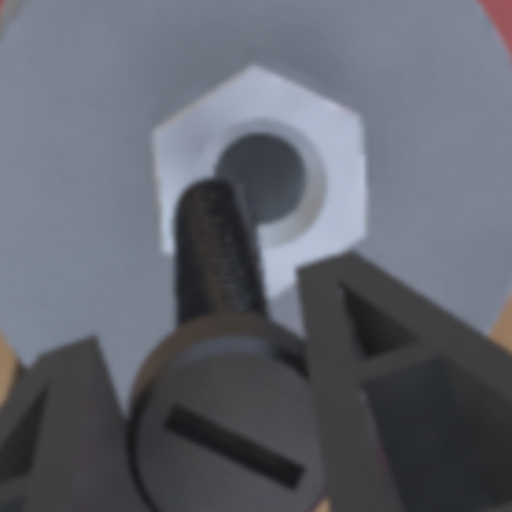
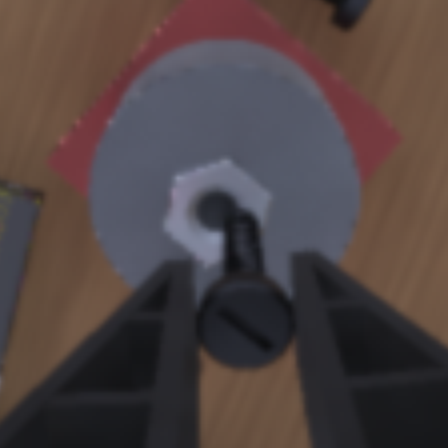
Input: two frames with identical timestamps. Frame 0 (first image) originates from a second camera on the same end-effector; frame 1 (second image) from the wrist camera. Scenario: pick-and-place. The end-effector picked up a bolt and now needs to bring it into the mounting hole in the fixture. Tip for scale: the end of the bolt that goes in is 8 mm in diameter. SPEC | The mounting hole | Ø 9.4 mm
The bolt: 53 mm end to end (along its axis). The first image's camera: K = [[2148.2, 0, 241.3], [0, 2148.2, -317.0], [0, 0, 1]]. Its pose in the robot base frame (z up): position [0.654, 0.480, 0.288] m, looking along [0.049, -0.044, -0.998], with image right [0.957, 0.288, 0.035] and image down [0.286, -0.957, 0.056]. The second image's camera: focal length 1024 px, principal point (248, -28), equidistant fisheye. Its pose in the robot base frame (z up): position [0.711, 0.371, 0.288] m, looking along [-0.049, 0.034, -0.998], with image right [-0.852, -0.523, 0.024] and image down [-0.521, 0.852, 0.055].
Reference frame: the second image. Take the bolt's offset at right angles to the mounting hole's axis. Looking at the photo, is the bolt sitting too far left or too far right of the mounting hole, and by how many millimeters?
Too far right, 4.8 mm
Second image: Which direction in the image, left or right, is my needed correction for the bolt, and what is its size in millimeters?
Left, 4.8 mm
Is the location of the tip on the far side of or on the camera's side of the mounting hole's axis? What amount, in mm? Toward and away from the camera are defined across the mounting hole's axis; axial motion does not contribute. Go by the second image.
Far side, 0.5 mm
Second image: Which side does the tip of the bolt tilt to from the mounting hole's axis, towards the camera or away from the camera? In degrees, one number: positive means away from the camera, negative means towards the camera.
0.1
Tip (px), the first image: (213, 215)
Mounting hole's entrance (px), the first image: (260, 184)
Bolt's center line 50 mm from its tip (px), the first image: (233, 428)
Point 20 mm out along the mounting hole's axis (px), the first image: (270, 249)
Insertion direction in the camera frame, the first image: [-0.03, -0.06, 1.00]
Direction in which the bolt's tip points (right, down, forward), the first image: [-0.04, -0.06, 1.00]
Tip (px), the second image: (241, 226)
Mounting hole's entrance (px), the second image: (217, 214)
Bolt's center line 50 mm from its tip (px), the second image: (245, 320)
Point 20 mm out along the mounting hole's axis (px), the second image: (217, 244)
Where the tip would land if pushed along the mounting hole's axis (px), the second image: (240, 216)
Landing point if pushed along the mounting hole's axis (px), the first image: (212, 193)
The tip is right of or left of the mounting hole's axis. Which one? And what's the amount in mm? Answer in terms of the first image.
Left, 4.8 mm
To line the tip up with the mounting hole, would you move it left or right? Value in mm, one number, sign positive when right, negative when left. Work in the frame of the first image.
4.8
